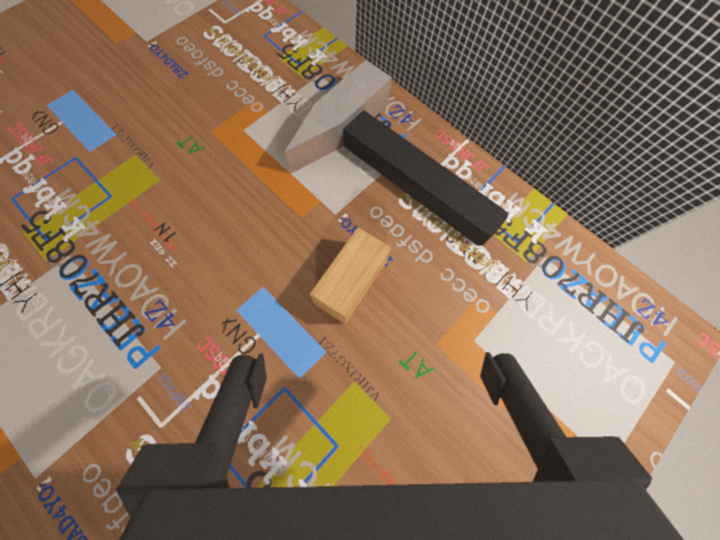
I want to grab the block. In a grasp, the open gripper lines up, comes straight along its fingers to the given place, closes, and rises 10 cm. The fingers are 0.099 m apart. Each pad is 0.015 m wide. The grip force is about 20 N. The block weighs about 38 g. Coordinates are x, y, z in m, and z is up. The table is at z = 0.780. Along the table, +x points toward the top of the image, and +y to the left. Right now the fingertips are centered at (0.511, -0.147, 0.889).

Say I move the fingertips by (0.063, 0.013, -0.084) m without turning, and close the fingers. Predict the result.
It's held firmly, and lifts cleanly.
